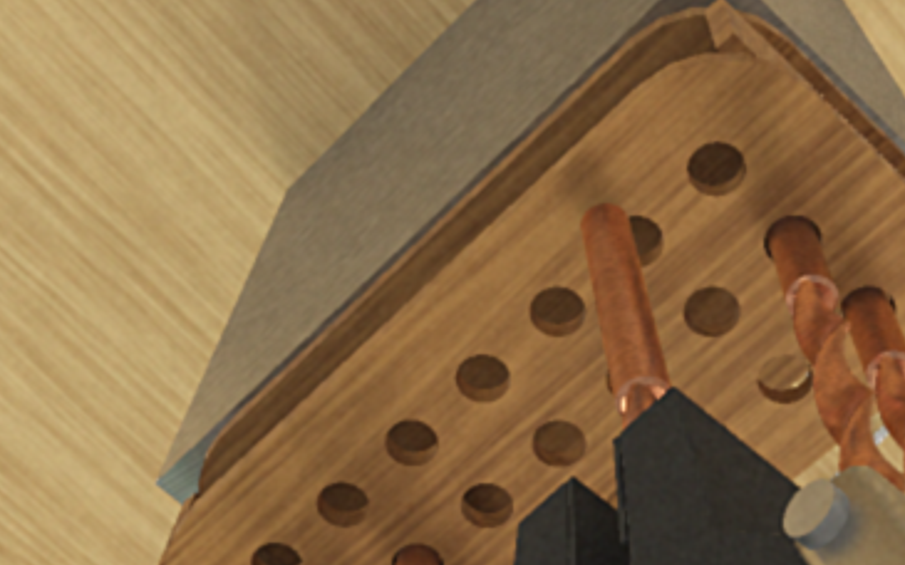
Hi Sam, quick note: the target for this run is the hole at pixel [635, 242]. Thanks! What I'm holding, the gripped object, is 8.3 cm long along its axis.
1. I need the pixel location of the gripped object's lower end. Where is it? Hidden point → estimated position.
(604, 222)
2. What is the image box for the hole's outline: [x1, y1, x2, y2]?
[606, 215, 664, 268]
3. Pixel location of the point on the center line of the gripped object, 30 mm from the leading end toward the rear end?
(635, 361)
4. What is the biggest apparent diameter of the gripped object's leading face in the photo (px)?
39 px
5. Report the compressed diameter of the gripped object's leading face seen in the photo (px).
33 px
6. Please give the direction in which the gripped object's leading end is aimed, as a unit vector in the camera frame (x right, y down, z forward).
[-0.05, -0.46, 0.89]
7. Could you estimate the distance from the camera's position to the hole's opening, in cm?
19.5 cm
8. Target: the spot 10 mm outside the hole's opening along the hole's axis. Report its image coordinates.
(638, 276)
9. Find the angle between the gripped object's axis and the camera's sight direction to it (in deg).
31°
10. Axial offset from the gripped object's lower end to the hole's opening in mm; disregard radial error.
2.6 mm
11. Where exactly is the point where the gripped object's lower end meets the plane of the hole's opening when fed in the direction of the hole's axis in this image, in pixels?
(603, 213)
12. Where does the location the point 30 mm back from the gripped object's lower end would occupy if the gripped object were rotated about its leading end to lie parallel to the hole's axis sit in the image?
(610, 335)
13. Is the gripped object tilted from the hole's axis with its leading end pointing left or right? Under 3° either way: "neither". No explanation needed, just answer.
Left
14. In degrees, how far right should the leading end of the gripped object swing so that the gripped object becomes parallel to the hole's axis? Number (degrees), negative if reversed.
+5
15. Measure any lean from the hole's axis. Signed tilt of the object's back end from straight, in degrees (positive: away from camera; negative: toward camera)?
+7°
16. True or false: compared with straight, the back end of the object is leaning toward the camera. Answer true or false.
false
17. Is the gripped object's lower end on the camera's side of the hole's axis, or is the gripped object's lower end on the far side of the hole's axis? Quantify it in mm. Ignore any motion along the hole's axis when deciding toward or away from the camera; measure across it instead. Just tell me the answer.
Camera's side, 4.3 mm
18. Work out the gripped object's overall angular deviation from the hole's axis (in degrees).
8°
